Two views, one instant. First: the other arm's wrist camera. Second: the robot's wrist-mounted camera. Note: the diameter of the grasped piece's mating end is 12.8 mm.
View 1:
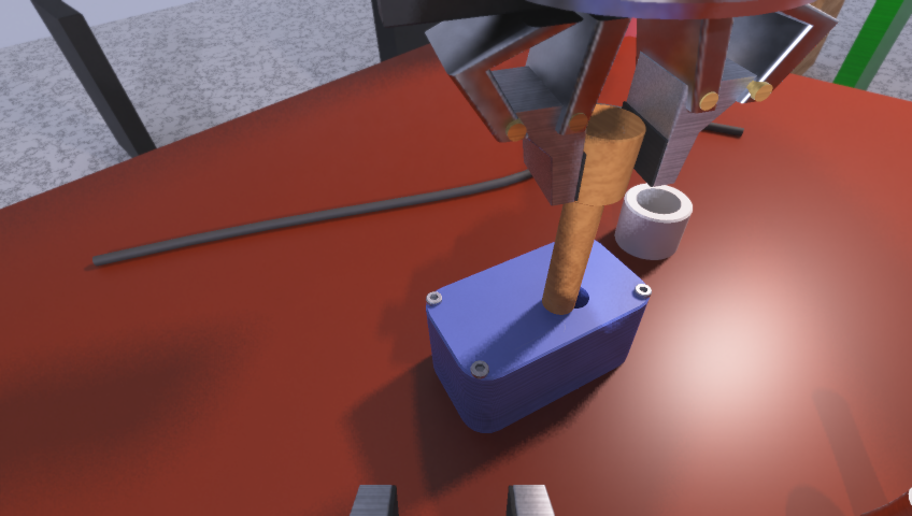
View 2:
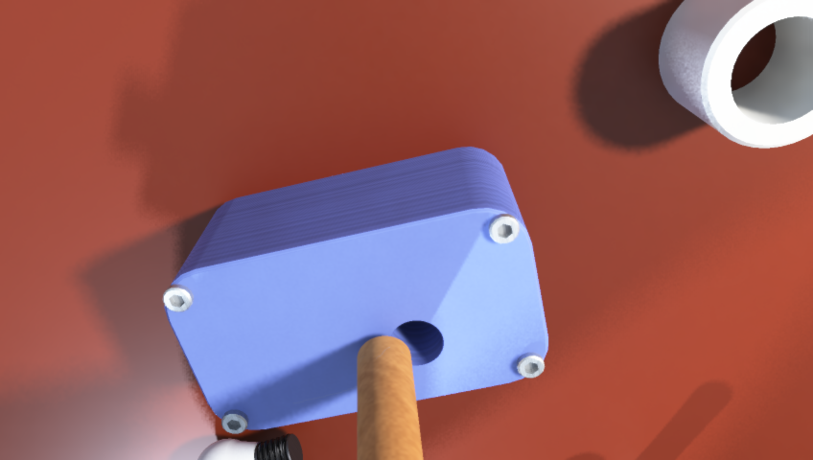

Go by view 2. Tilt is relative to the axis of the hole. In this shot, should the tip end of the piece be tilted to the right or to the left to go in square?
It should be tilted to the right.

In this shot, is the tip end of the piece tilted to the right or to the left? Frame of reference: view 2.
It's tilted to the left.

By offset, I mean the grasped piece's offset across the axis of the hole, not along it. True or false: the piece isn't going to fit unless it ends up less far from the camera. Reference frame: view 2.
True

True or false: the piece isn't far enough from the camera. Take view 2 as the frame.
False

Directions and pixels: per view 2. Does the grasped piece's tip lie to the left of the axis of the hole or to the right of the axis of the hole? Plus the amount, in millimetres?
7.7 mm left

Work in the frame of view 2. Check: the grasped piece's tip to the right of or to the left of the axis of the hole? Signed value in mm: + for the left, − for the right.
7.7

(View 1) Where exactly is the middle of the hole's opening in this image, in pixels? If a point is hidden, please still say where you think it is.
(572, 296)

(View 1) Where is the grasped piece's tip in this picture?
(558, 302)

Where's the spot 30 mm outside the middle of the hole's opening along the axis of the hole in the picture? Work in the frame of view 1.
(583, 240)

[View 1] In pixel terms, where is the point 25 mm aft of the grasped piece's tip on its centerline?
(570, 255)

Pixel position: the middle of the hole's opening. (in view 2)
(416, 343)

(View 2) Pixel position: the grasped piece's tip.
(384, 358)

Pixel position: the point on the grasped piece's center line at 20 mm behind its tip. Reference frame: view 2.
(387, 416)

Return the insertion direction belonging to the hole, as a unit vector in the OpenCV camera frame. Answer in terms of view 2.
[0.00, -0.44, 0.90]

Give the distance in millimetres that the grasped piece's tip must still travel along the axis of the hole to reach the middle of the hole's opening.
1.9 mm

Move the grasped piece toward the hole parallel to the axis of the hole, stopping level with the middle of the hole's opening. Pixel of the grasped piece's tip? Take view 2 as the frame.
(384, 353)

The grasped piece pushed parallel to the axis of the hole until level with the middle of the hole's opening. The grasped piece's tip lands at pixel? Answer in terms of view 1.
(557, 305)

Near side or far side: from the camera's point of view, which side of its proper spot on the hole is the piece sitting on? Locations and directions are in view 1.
Near side

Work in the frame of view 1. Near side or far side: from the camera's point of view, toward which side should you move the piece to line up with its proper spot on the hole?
Far side

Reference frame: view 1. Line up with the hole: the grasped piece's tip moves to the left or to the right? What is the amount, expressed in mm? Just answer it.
5.1 mm right

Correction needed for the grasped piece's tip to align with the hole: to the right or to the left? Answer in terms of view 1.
Right
